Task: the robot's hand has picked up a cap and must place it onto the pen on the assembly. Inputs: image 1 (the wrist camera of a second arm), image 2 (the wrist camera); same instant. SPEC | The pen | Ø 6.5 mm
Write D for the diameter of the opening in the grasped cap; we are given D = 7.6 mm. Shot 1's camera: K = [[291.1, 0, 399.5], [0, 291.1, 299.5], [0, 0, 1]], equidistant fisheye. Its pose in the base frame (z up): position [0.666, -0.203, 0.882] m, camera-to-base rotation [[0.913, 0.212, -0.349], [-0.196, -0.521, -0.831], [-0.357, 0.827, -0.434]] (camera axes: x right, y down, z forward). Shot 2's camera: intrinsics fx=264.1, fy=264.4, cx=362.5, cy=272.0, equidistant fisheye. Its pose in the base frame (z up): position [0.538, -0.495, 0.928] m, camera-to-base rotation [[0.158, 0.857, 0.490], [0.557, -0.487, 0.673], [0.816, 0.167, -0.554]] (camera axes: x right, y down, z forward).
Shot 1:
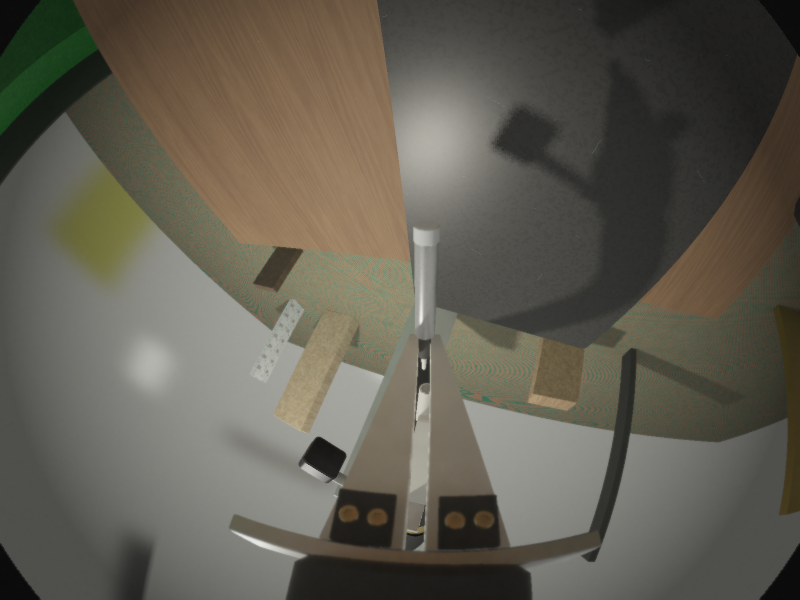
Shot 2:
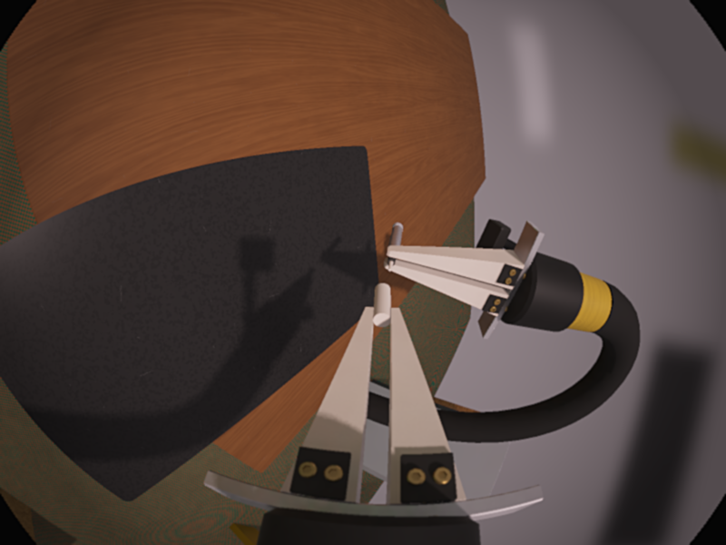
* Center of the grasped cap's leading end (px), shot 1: x=427, y=388
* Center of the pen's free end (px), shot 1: x=423, y=368
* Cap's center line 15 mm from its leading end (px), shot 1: x=425, y=403
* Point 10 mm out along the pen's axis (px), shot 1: x=423, y=379
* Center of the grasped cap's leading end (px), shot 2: x=382, y=289
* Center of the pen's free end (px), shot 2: x=389, y=269
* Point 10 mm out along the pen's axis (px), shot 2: x=388, y=277
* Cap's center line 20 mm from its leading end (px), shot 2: x=382, y=308
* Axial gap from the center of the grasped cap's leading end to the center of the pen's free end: 22 mm
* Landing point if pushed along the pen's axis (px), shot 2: x=386, y=272
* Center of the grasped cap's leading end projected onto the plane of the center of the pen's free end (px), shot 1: x=428, y=365
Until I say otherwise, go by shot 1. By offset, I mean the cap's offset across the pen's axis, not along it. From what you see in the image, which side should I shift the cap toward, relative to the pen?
The left
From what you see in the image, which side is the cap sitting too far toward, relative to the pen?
The right
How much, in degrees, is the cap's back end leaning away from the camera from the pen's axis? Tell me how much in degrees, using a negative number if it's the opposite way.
-6
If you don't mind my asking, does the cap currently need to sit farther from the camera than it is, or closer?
closer
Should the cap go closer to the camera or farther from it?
Closer
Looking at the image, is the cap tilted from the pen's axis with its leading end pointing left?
No
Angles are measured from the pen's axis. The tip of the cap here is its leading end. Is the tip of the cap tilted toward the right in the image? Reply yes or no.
yes
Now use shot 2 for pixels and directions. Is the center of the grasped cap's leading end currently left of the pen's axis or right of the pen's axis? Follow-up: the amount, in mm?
2 mm left
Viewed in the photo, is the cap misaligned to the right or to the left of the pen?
Left
